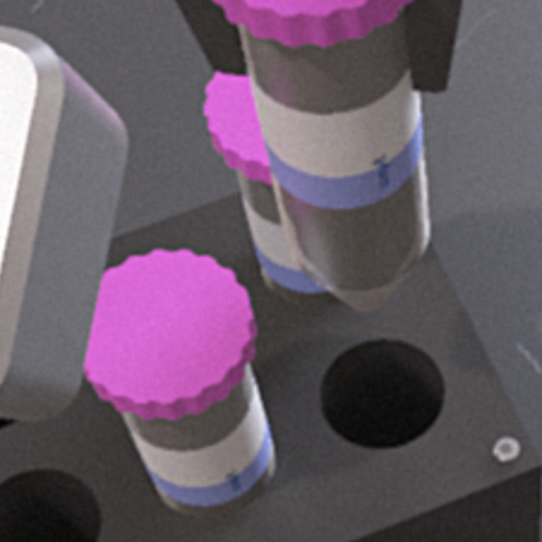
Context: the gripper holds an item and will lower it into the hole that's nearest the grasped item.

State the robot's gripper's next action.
It's lined up and straight, so guide it straight in.
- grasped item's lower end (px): [367, 298]
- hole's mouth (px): [382, 393]
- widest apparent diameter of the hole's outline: 126 px
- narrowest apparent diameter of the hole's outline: 110 px
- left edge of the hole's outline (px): [319, 402]
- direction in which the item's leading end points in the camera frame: [0.04, 0.44, 0.90]
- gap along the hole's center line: 37 mm
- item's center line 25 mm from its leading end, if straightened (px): [355, 220]
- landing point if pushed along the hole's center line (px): [382, 394]
